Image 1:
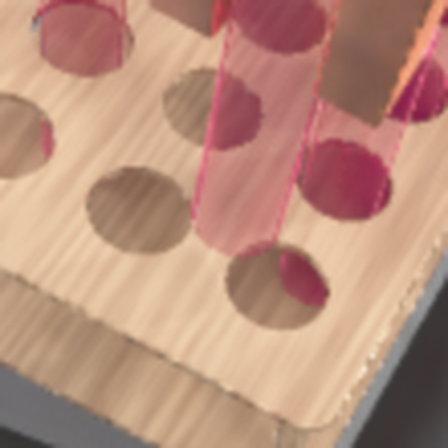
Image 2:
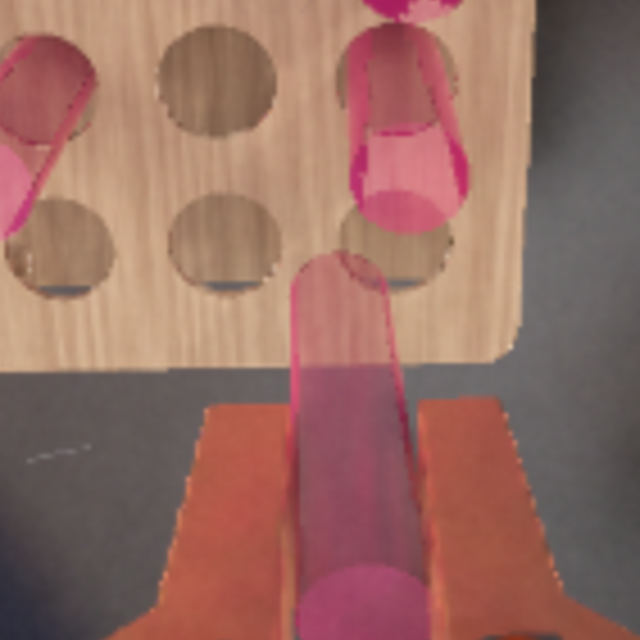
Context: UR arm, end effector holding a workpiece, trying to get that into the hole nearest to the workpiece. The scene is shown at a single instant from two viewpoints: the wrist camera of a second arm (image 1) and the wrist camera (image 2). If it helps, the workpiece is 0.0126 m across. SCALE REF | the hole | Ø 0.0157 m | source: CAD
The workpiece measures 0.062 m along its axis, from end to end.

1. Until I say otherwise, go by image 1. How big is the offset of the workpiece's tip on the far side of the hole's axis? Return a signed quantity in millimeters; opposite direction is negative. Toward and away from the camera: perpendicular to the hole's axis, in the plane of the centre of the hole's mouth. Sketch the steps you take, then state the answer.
Image 1: tip at [235, 222], hole at [277, 285]
Image 2: tip at [338, 293], hole at [395, 242]
Let g be the gap along the axis, d the offset away from image 1's camera, and s the offset to the right in image 1
s ≈ -7.9 mm
In image 1 it looks 6.7 mm out along the axis: 0.56 g + 0.83 d + 0.03 s = 6.7
In image 2 it looks 5.7 mm out along the axis: 0.42 g - 0.89 d - 0.17 s = 5.7
Solving: g = 11.6 mm, d = 0.6 mm
=> 0.6
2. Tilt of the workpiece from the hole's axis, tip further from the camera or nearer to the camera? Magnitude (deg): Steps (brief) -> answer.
If it were straight, the workpiece would be seen about 36° from end-on
It's seen about 35° from end-on
Its rear end leans 36 - 35 = 1° nearer to the camera, so its tip points further from the camera
=> 1° further
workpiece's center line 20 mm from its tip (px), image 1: [258, 133]
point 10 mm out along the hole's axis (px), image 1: [287, 246]
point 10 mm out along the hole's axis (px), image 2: [398, 275]
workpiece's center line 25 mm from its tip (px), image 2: [347, 397]
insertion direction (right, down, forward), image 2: [-0.05, -0.53, 0.85]
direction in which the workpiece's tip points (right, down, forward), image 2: [-0.08, -0.54, 0.84]
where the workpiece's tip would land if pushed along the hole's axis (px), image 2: [338, 254]
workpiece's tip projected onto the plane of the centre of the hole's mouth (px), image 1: [226, 268]
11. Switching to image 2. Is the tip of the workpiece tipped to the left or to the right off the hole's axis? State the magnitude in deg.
2° left
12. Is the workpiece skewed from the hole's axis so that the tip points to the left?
yes
